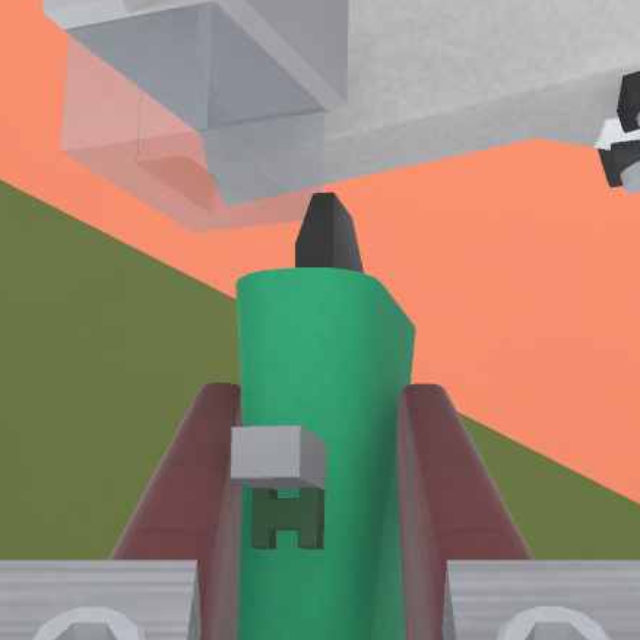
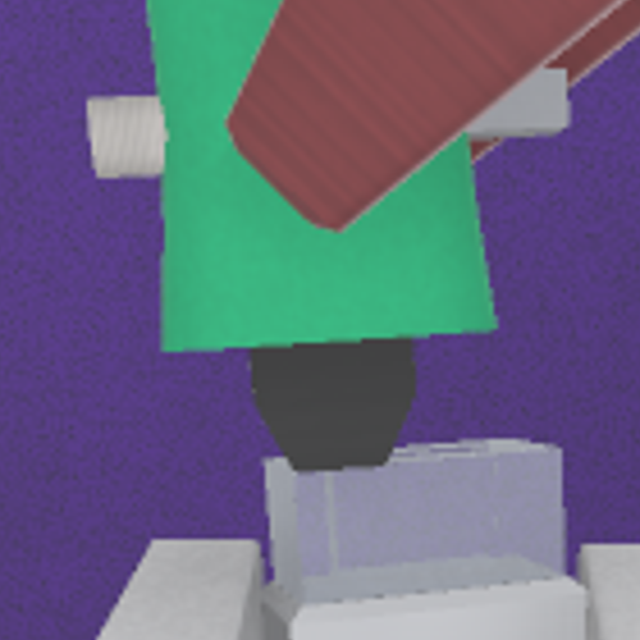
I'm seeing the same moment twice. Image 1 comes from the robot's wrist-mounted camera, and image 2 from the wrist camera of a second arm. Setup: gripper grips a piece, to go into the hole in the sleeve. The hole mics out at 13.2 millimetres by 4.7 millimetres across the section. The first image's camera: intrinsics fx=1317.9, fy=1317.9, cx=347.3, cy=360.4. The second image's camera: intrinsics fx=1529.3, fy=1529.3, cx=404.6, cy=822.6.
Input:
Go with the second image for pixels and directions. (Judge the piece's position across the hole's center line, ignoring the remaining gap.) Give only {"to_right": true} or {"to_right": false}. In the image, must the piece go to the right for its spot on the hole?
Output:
{"to_right": true}
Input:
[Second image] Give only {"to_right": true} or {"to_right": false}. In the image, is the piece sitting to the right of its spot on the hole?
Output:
{"to_right": false}
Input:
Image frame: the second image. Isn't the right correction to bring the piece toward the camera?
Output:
No
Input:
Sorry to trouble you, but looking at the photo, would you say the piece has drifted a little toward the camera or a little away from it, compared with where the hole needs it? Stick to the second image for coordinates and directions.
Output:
toward
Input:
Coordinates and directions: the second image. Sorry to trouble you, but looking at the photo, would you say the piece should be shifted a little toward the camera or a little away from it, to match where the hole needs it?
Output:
away
